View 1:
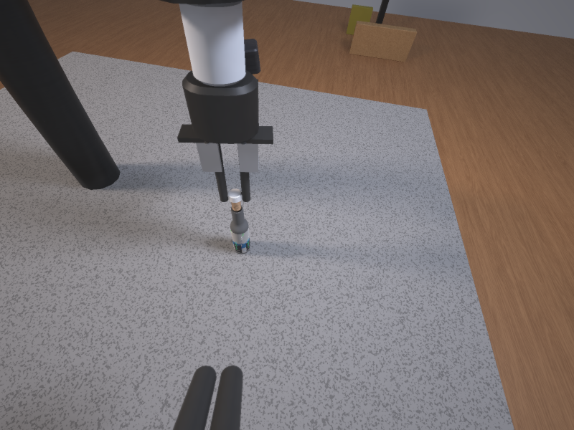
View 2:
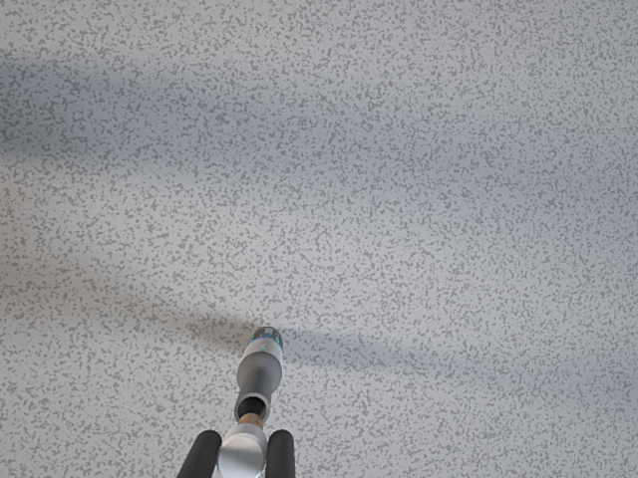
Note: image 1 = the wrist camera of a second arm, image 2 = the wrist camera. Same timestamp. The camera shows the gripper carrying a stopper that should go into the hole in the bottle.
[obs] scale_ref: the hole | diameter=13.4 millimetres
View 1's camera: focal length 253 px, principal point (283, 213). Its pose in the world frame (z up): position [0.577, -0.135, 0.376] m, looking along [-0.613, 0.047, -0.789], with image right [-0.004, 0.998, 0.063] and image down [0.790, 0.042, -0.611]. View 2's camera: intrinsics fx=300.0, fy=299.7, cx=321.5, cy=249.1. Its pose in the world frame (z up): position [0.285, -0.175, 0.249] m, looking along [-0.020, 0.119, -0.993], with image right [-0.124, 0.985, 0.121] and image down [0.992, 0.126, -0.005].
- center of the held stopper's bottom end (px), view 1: (236, 208)
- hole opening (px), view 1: (237, 208)
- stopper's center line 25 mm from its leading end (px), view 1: (234, 193)
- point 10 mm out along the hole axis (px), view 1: (236, 203)
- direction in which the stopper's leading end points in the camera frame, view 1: [-0.04, 0.70, 0.71]
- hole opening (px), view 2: (252, 410)
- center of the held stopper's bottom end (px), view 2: (250, 426)
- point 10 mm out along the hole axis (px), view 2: (249, 422)
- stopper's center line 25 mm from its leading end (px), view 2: (241, 457)
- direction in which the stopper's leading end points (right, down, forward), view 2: [-0.11, 0.12, 0.99]
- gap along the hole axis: 6.0 mm
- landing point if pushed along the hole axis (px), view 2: (251, 418)
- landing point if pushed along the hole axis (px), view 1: (237, 210)
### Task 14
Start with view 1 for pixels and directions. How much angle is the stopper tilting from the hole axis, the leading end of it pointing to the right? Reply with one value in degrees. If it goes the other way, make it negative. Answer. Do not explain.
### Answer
0
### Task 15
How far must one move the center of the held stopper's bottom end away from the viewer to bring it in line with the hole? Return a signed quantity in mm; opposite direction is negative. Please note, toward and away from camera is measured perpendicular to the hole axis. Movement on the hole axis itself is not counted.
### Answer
3.9
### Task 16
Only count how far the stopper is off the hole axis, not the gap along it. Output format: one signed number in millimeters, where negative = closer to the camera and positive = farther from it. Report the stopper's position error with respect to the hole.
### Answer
-3.9
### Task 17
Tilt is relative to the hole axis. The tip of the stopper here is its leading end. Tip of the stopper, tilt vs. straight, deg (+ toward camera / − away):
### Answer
7°
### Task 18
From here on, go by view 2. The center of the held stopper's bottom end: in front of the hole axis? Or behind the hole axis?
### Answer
behind
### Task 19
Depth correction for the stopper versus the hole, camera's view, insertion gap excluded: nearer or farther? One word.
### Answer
nearer
